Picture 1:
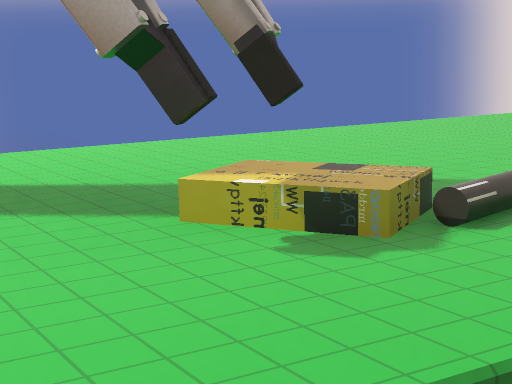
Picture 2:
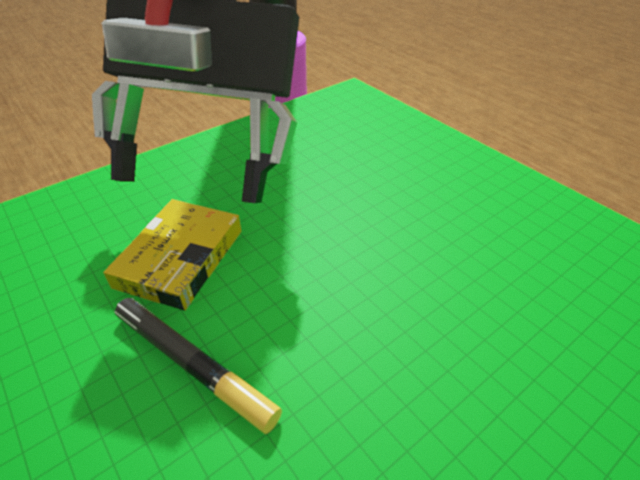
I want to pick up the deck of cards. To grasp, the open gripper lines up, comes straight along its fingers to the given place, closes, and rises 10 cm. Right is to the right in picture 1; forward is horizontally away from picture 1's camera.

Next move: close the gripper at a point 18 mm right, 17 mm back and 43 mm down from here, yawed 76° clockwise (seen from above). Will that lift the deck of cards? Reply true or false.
false
